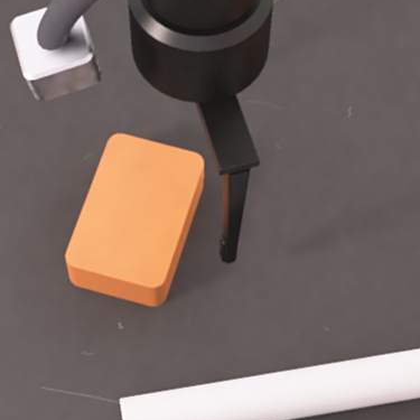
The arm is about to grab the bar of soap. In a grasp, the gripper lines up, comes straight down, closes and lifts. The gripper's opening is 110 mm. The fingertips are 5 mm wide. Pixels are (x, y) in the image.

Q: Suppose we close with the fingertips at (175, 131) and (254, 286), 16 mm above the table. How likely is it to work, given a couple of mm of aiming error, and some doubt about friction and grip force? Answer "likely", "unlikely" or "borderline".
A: unlikely
